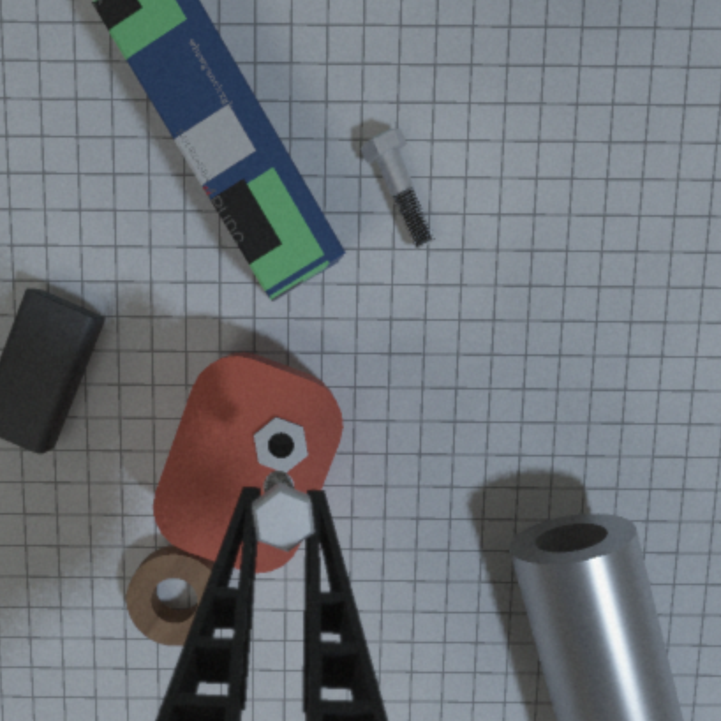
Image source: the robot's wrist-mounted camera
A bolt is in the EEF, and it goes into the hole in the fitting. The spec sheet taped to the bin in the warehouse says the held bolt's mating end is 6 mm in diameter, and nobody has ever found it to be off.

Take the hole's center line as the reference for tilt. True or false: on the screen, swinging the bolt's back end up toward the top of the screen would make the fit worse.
True
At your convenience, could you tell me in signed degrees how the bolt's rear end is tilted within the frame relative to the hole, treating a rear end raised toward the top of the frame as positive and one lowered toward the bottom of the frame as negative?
+2°
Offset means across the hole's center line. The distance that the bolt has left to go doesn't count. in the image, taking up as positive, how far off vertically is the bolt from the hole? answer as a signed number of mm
-4 mm
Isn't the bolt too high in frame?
No
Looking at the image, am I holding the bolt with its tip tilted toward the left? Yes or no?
Yes
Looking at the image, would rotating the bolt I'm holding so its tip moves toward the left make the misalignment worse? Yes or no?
Yes
